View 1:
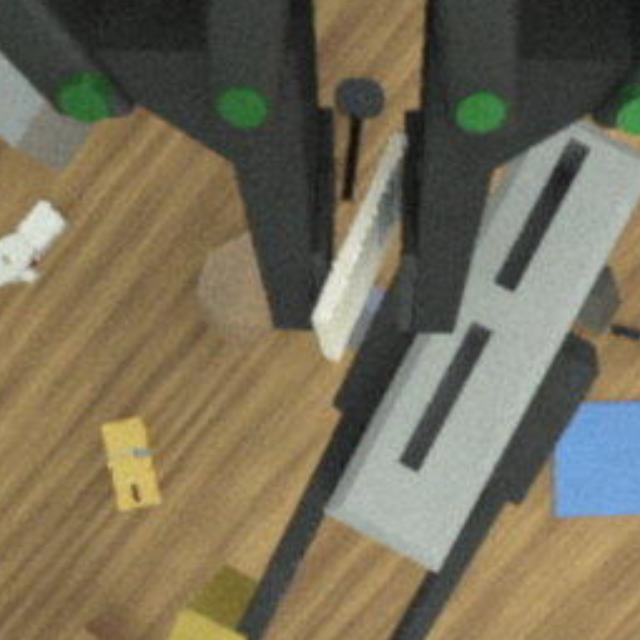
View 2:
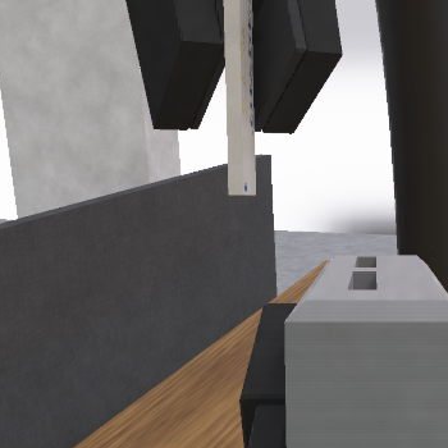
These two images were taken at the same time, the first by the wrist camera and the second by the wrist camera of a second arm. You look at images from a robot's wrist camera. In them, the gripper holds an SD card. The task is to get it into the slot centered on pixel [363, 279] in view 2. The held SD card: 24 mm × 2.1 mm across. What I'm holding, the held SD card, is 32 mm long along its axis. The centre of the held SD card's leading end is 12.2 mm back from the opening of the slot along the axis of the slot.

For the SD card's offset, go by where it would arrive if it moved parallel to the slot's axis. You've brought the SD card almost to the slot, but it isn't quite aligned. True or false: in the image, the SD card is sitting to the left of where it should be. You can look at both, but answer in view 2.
True
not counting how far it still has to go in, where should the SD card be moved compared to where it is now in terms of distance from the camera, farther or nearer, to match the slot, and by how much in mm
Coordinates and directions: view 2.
nearer, 9 mm
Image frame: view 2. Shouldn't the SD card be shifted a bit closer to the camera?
Yes
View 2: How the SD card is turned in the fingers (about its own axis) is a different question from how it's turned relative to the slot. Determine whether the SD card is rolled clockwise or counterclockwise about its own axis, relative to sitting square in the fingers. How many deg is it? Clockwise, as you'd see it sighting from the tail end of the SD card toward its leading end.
22° clockwise
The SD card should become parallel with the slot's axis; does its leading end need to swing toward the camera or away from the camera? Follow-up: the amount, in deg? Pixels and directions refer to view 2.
0°
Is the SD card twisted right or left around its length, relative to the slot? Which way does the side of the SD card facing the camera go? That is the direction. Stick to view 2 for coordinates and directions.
right
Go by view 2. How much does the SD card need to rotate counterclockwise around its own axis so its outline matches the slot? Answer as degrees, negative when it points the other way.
-4
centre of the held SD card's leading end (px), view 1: [364, 285]
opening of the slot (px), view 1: [445, 397]
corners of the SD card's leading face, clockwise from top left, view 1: [390, 207], [403, 213], [338, 362], [325, 356]
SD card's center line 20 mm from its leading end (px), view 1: [361, 252]
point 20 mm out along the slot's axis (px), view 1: [453, 381]
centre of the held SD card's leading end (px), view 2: [243, 195]
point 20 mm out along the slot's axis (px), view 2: [363, 141]
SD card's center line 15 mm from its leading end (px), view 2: [241, 96]
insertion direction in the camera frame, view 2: [0.00, 0.99, 0.14]
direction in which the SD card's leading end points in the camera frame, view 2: [0.00, 0.99, 0.14]
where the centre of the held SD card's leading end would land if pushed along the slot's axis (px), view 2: [245, 274]
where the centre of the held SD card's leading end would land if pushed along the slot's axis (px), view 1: [365, 301]
